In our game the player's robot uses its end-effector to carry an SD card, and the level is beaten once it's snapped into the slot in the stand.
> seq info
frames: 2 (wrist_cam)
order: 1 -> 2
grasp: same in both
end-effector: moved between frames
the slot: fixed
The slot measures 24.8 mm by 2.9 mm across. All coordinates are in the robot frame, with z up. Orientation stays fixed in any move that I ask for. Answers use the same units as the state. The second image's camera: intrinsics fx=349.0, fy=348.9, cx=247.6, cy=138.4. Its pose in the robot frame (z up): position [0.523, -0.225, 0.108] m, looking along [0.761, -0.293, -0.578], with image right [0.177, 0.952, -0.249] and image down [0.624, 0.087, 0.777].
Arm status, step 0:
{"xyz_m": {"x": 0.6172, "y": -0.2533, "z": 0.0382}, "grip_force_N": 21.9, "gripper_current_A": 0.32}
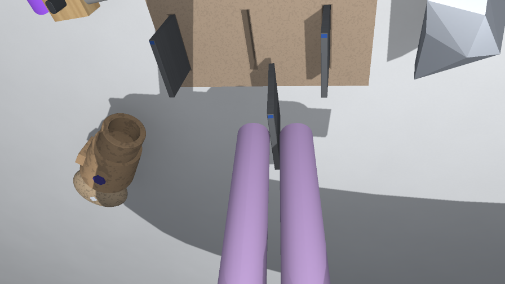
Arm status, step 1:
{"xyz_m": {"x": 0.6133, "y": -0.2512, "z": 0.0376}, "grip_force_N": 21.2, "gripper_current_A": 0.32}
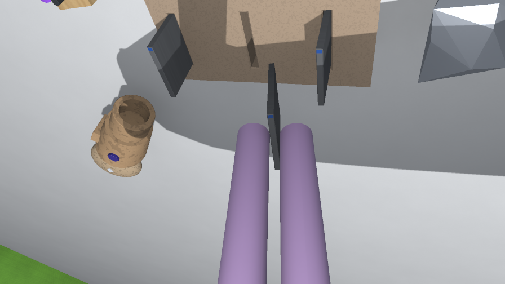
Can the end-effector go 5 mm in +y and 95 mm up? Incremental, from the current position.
{"x": 0.0000, "y": 0.0050, "z": 0.0950}
